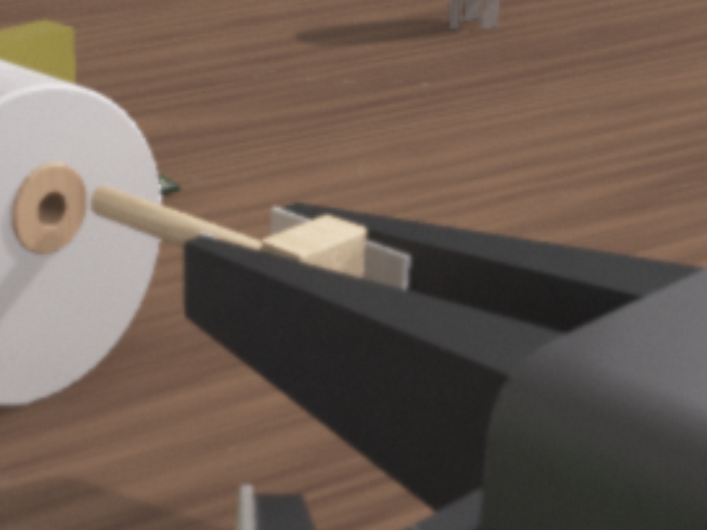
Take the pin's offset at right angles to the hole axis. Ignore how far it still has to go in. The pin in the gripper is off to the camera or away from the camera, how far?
Away from the camera, 7.8 mm.

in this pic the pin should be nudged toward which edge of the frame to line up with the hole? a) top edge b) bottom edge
b

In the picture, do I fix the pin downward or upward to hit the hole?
Fix it downward in the picture.
